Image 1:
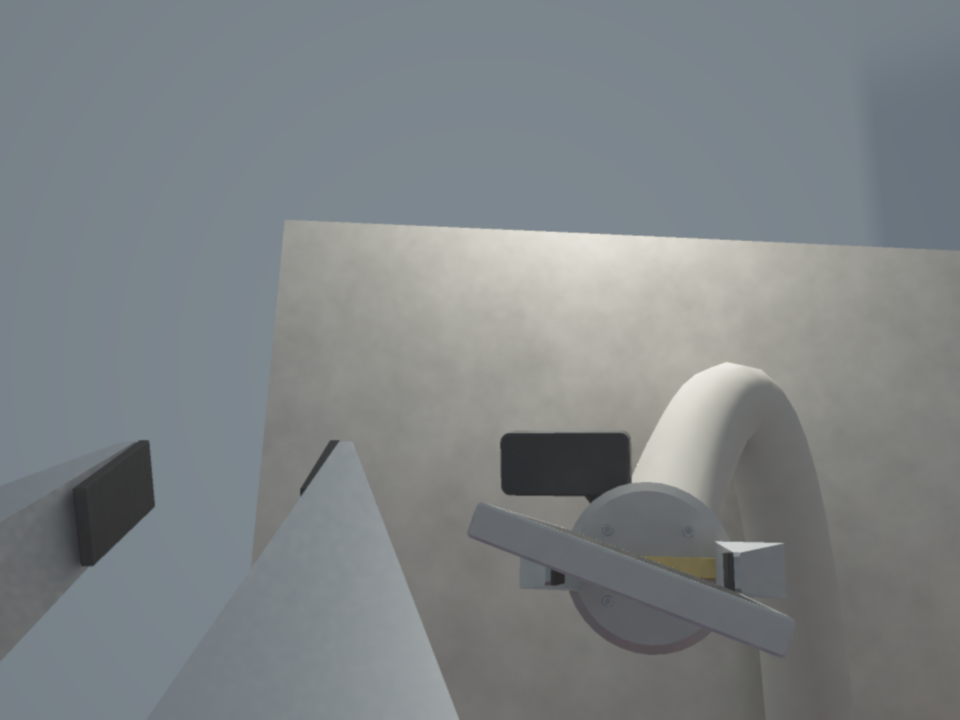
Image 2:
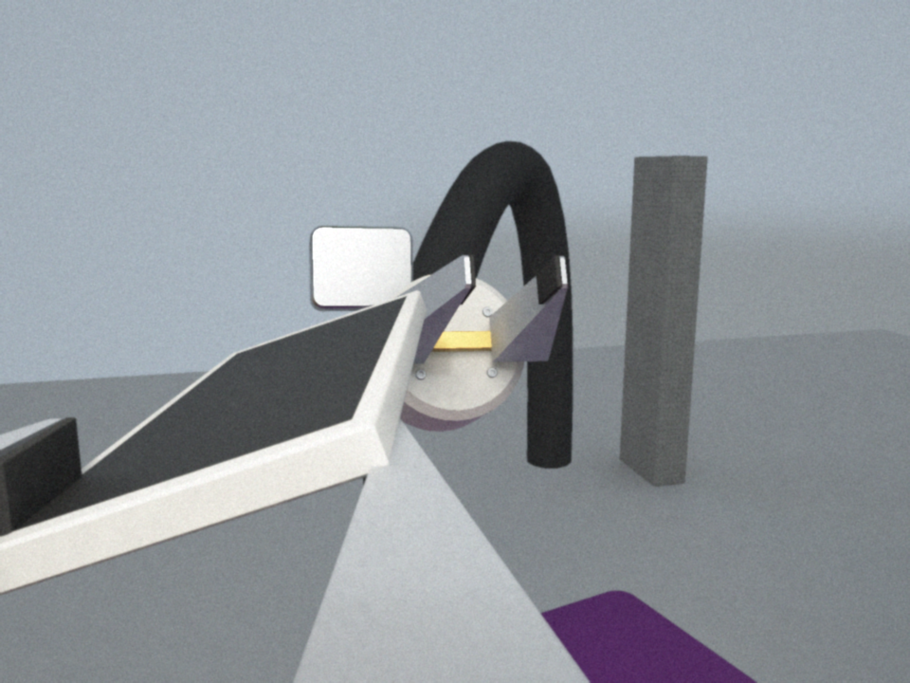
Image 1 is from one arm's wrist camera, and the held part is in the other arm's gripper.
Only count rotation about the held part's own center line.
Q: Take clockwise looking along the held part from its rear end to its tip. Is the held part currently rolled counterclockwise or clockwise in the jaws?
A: counterclockwise
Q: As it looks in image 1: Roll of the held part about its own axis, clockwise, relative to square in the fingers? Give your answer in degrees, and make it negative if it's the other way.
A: 19
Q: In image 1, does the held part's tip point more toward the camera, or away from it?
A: toward
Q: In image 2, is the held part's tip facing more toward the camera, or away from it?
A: away
